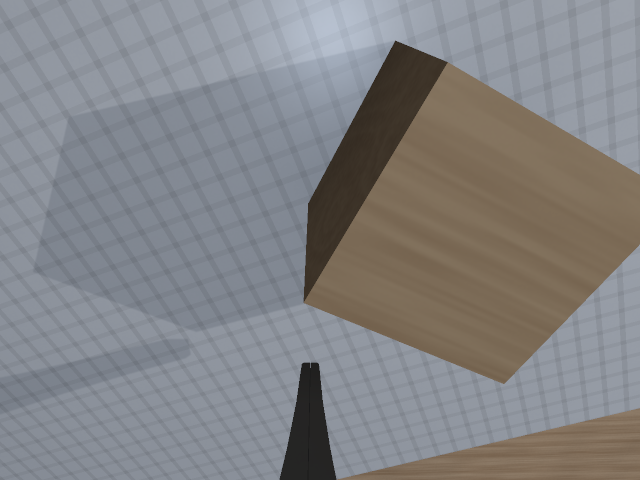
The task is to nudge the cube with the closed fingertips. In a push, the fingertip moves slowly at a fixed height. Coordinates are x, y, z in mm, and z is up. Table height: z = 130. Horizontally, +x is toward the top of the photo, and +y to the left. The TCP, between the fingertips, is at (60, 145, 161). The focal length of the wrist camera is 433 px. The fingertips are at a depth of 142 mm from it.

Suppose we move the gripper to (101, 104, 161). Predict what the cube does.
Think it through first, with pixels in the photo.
The push goes from (310, 371) to (457, 264).
In the photo, it goes mostly right.
The center of mass is at (446, 202).
The push's line passes below the center of mass.
Pushing right, below the center of mass, turns it counterclockwise.
Answer: It slides, and turns counterclockwise by about 20° (seen from above).
